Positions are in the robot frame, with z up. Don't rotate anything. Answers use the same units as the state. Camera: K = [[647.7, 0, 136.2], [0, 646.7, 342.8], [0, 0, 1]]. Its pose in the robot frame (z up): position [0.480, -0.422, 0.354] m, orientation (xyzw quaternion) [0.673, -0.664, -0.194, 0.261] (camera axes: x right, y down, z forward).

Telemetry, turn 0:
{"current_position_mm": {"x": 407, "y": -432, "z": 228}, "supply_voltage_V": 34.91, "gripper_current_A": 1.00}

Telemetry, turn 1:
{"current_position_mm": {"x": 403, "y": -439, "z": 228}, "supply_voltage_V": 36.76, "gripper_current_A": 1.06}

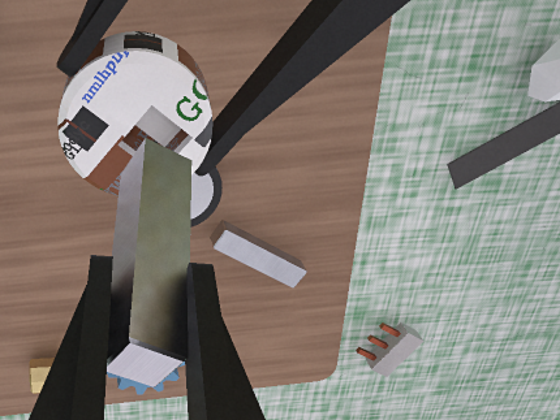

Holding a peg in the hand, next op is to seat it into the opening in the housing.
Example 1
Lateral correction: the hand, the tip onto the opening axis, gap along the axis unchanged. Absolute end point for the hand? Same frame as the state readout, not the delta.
{"x": 399, "y": -439, "z": 228}
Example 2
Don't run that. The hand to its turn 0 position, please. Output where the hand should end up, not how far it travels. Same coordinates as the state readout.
{"x": 407, "y": -432, "z": 228}
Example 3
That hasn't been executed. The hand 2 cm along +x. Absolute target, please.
{"x": 423, "y": -439, "z": 228}
